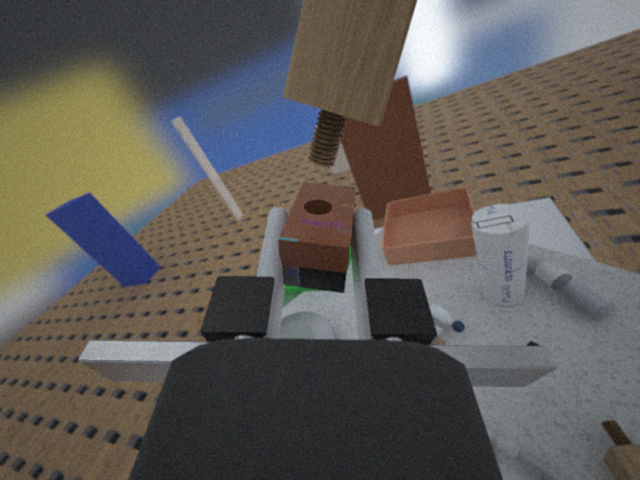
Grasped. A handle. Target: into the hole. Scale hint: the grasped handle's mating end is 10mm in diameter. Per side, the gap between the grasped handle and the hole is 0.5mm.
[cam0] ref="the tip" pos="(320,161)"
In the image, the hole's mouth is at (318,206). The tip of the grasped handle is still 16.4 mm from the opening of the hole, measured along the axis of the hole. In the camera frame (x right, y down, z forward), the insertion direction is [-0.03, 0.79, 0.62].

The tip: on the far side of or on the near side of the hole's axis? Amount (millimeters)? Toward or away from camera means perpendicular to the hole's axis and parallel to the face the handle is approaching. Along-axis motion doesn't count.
Far side, 3.4 mm
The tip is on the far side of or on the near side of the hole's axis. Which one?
Far side
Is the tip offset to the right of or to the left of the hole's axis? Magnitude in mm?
Right, 0.4 mm
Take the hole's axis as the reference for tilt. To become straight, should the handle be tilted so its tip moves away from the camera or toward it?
It should be tilted so its tip moves away from the camera.
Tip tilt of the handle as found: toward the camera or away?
As found, the tip is tilted 5° toward the camera.
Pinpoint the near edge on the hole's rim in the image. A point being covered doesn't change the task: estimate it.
(317,214)
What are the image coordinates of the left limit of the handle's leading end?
(307,158)
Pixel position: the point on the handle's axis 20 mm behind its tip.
(336,101)
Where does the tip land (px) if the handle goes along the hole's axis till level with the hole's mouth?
(319,202)
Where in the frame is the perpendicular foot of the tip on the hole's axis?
(319,165)
